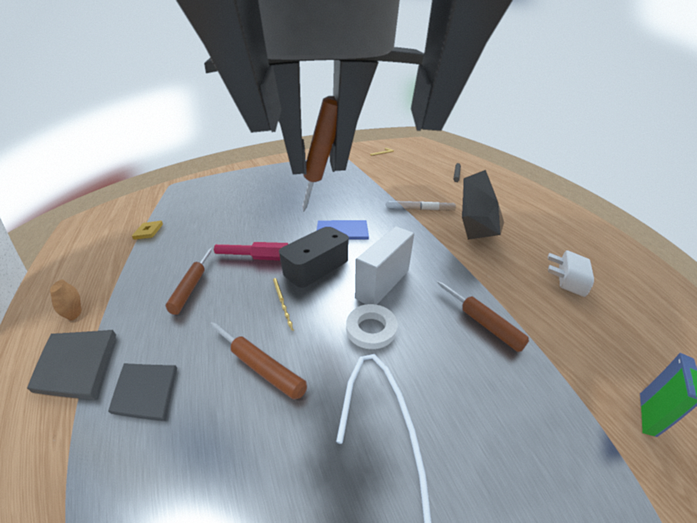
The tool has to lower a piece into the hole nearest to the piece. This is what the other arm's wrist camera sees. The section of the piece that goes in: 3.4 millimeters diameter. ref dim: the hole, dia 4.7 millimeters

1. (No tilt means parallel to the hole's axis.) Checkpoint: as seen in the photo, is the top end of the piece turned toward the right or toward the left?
right
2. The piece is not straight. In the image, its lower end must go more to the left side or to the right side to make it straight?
right
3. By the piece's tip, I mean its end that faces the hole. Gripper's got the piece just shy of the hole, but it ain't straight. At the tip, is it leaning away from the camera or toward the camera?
Away
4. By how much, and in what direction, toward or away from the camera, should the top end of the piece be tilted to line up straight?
15° away from the camera
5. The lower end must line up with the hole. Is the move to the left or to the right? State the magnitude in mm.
0.5 mm left
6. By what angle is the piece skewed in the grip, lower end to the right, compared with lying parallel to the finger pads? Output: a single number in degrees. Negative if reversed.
-14
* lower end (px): (303,211)
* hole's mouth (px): (306,251)
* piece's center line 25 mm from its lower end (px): (311,181)
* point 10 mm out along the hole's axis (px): (305,239)
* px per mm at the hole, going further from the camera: 0.8
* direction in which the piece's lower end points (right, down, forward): [-0.29, 0.62, 0.73]
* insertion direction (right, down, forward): [0.00, 0.80, 0.60]
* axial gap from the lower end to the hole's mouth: 32.4 mm
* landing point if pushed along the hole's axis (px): (307,252)
